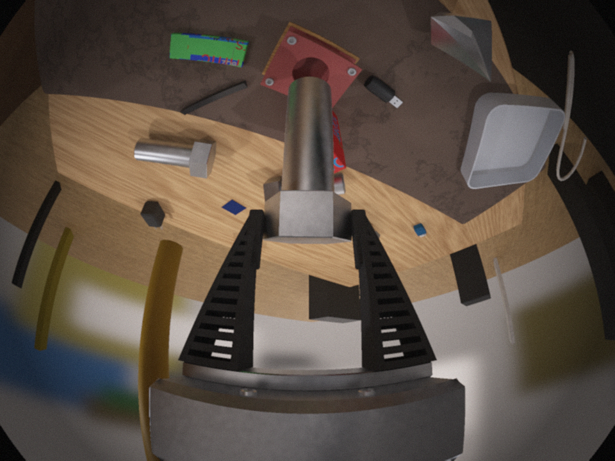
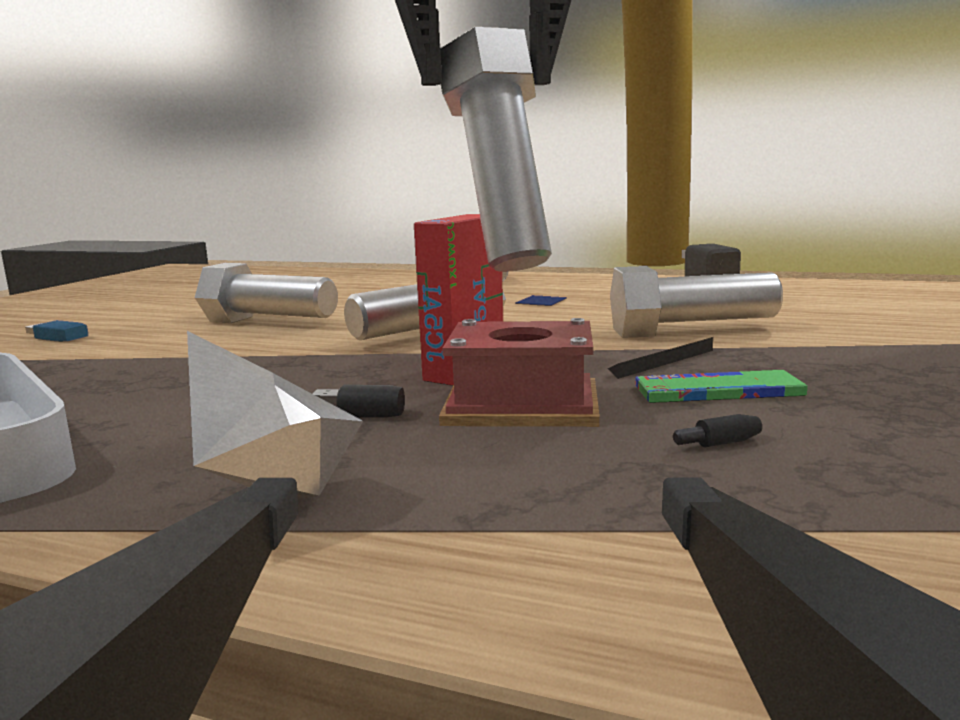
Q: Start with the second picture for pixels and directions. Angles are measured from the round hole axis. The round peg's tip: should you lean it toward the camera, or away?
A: away
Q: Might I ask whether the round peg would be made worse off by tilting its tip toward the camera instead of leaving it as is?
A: Yes
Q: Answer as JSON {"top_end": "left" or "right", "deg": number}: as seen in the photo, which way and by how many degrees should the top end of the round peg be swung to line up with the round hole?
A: {"top_end": "right", "deg": 8.8}
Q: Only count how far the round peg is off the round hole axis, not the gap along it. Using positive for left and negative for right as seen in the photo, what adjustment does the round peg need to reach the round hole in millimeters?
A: +0.8 mm
